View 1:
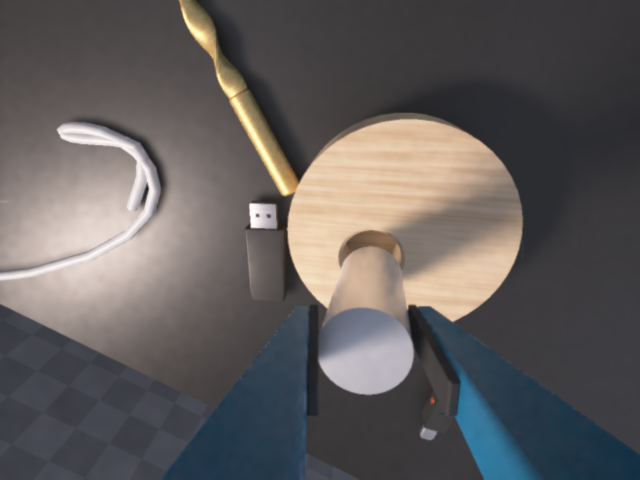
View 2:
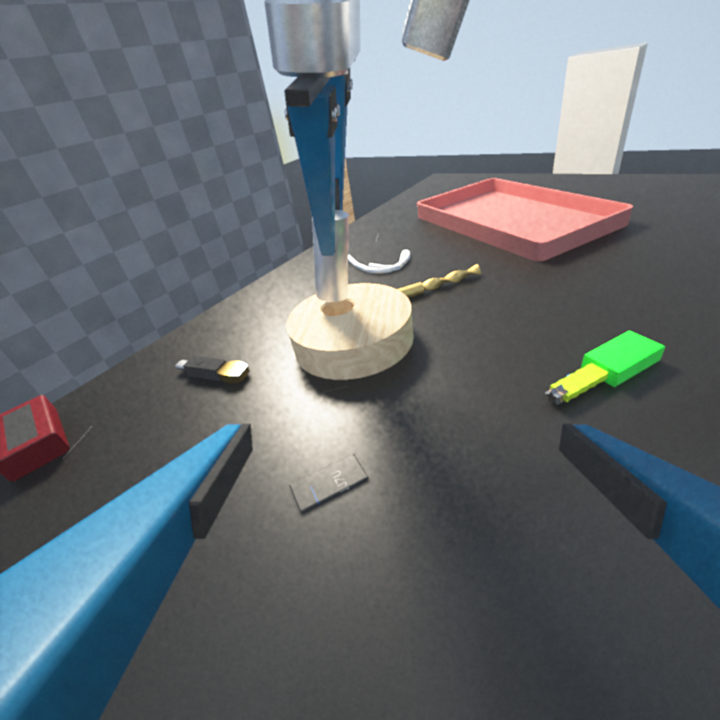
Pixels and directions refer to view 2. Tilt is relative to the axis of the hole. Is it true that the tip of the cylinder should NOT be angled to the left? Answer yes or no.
yes
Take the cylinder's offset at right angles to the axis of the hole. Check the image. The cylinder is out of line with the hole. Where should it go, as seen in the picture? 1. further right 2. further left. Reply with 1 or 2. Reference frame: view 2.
1
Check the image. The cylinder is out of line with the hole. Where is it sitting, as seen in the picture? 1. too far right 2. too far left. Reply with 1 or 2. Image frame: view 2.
2
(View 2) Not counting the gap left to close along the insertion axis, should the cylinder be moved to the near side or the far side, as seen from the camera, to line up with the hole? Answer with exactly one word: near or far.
near
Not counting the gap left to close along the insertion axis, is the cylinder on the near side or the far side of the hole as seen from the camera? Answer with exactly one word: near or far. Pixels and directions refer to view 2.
far
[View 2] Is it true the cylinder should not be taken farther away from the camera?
Yes
